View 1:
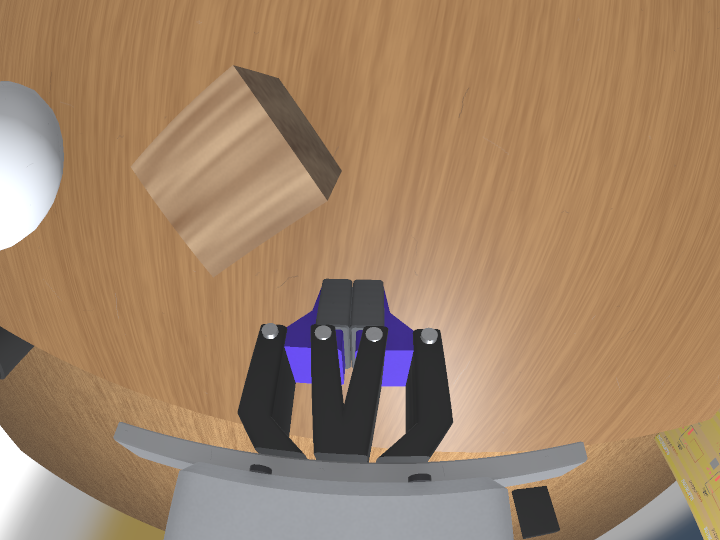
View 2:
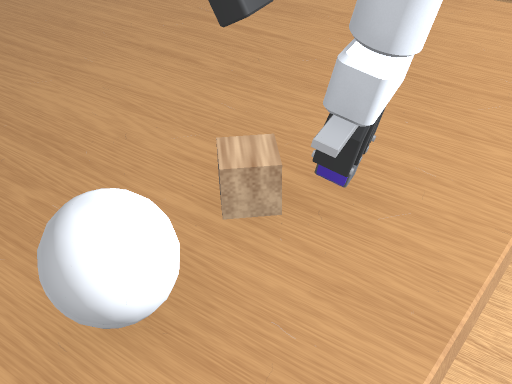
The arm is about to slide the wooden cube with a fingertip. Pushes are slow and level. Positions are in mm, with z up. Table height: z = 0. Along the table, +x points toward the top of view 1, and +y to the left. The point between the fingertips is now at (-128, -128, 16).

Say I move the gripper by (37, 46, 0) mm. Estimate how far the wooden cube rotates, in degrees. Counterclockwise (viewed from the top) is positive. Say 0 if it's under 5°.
-47
